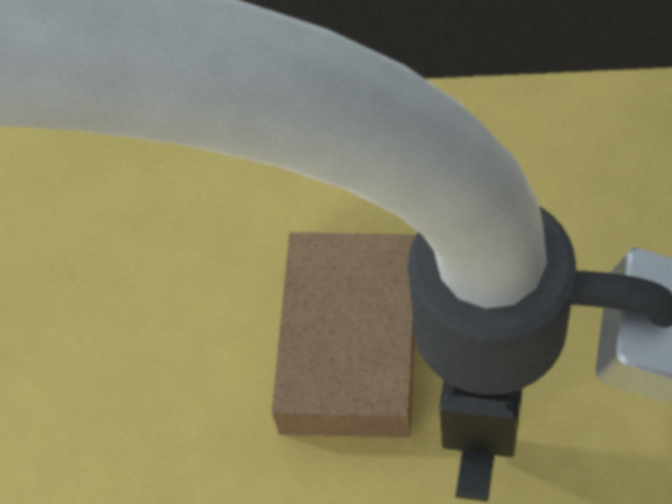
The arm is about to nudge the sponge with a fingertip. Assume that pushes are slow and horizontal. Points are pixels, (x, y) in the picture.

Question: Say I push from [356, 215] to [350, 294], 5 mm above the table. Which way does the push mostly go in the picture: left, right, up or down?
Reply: down

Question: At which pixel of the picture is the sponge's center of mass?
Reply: [348, 333]

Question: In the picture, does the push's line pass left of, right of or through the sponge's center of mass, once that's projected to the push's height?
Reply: Through it

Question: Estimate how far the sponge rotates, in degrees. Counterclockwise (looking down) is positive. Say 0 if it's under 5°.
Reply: 0
